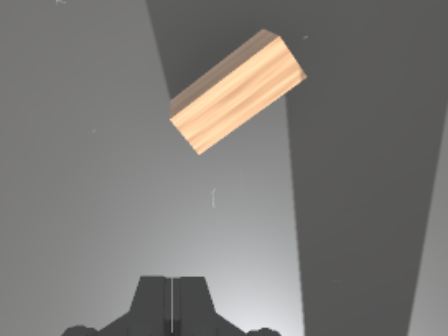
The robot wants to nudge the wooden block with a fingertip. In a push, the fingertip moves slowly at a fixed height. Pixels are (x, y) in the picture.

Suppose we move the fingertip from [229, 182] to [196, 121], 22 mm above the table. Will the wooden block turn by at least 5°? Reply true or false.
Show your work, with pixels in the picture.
In the picture, it goes mostly up.
The center of mass is at [231, 90].
The push's line passes left of the center of mass.
Pushing up, left of the center of mass, turns it clockwise.
Answer: true
